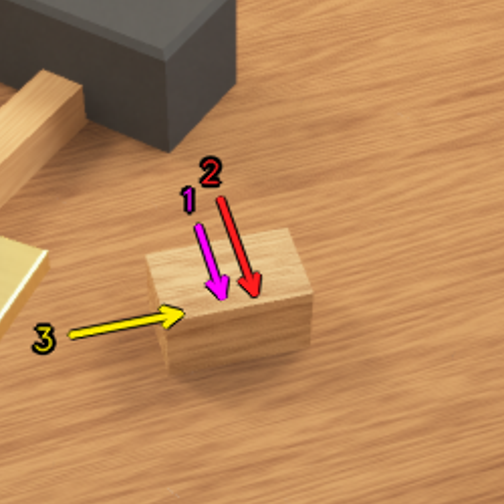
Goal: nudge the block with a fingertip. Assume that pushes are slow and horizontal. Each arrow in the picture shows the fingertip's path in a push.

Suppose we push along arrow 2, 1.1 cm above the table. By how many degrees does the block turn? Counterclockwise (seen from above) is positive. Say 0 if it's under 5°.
-32
